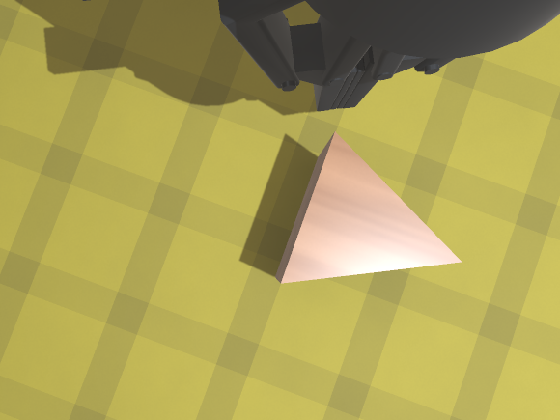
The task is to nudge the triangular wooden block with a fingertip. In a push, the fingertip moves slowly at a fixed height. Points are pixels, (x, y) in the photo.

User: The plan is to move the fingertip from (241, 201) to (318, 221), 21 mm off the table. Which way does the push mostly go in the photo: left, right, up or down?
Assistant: right

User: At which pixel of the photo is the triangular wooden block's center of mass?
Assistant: (346, 228)

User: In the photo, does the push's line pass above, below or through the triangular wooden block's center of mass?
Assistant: Through it

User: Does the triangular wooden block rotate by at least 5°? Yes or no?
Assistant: No
